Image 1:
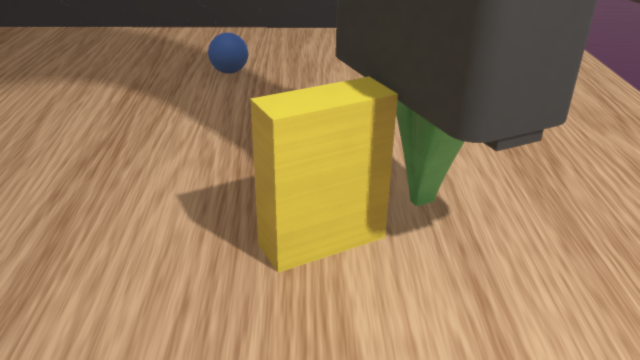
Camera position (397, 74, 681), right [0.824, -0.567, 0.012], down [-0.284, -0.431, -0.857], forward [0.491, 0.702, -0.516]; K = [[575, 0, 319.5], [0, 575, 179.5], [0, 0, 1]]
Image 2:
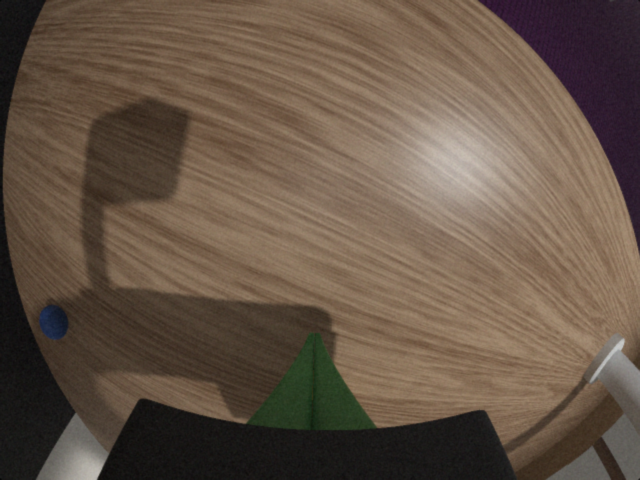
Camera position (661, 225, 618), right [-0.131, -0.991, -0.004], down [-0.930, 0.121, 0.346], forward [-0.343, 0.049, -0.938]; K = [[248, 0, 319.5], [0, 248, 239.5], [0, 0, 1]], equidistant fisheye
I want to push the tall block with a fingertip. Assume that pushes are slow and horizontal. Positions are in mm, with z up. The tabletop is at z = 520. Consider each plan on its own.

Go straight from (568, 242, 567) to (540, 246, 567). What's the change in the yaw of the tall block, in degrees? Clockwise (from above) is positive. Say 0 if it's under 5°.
0

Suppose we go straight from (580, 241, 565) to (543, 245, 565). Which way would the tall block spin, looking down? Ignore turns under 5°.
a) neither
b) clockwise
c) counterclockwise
a

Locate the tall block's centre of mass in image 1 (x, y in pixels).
(323, 174)

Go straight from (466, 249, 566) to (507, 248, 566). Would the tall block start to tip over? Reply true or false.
false
